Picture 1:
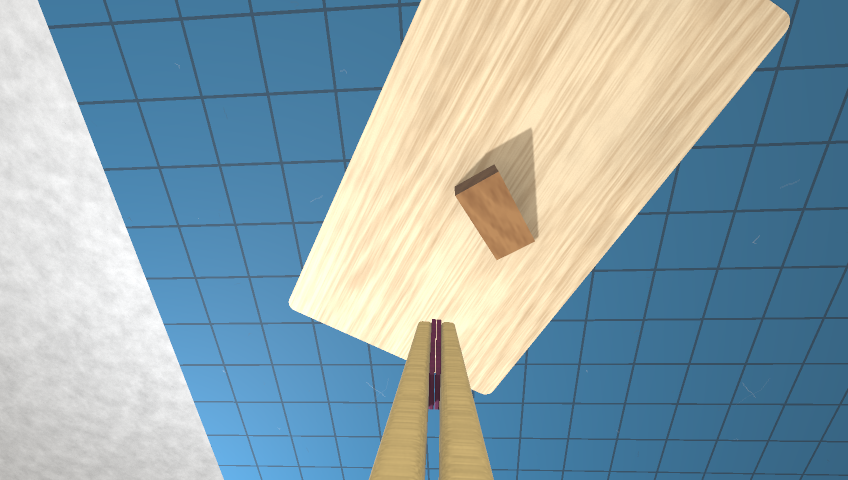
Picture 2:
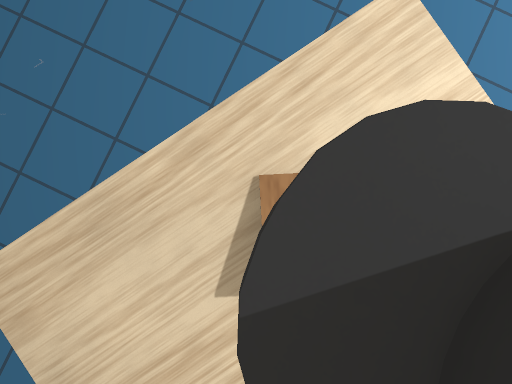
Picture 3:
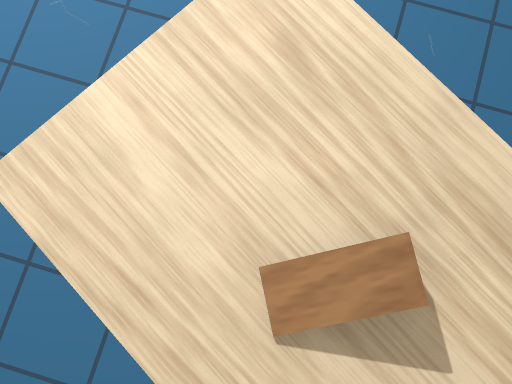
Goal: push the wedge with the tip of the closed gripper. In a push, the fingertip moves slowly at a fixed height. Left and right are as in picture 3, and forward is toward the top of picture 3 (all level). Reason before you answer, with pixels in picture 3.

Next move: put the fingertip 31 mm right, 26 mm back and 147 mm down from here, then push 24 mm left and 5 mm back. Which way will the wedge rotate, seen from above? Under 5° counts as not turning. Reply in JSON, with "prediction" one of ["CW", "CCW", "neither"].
Center of mass: (356, 281)
Path: (457, 260) to (407, 270)
The line of the push goes through the center of mass.
That leaves almost no lever to turn it.
Answer: {"prediction": "neither"}
